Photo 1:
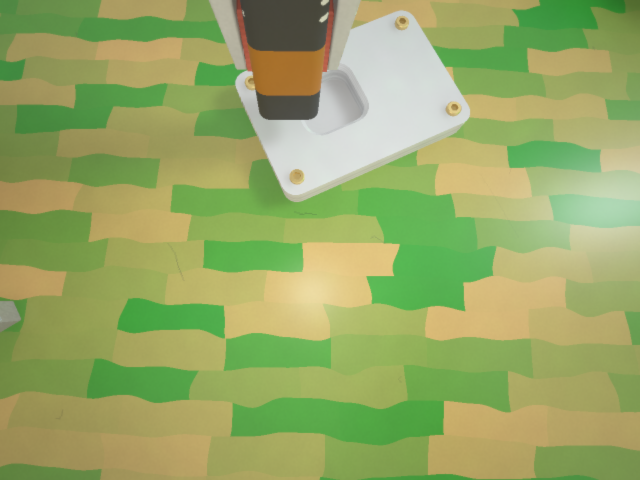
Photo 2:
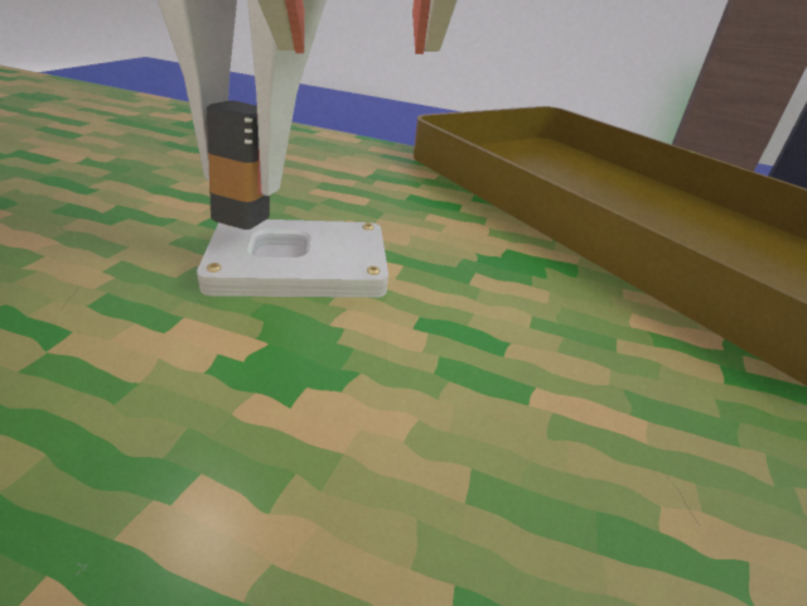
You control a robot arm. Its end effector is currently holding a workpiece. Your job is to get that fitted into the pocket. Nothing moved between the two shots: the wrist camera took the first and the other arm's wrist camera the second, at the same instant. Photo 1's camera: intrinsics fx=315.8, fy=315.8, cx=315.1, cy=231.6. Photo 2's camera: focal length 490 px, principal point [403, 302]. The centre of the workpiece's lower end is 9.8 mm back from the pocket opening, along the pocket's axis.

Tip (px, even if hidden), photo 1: [288, 96]
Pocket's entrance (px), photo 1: [328, 98]
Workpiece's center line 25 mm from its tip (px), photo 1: [285, 19]
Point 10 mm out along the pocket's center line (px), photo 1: [329, 77]
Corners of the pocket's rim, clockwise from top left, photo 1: [287, 84], [342, 62], [369, 111], [313, 135]
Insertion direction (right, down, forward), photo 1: [-0.01, 0.19, 0.98]
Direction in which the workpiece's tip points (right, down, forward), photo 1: [-0.06, 0.28, 0.96]
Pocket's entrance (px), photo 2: [280, 242]
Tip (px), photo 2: [240, 219]
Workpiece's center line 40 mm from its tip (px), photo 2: [240, 108]
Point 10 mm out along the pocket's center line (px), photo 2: [278, 219]
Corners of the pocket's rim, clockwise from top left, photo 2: [256, 230], [307, 231], [305, 256], [249, 254]
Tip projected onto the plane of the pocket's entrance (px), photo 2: [243, 242]
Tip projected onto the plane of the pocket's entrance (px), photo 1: [290, 115]

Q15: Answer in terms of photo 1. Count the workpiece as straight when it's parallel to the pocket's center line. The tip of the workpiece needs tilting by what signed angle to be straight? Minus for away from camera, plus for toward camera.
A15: -5°

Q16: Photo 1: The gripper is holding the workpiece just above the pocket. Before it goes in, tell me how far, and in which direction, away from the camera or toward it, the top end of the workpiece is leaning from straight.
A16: 5 degrees, away from the camera

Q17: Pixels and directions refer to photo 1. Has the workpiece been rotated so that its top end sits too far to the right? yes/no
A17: yes

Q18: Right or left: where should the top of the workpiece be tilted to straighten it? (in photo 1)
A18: left

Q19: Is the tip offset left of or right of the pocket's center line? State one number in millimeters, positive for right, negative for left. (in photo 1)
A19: -13

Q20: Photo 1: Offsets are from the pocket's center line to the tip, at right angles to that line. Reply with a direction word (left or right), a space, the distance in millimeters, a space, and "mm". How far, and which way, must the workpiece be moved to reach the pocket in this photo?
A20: right 13 mm

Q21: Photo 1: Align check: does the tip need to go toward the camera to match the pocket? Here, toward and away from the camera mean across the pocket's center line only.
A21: No

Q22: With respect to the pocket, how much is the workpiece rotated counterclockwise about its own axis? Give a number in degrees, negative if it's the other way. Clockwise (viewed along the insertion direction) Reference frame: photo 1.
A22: -22

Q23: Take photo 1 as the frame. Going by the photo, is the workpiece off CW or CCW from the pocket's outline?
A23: It's off 22° CW.

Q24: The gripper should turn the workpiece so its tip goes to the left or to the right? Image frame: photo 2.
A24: So the tip goes to the right.

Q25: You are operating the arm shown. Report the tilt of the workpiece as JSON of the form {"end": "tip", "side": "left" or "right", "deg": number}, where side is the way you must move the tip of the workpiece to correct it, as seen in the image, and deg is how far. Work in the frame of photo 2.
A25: {"end": "tip", "side": "right", "deg": 5}
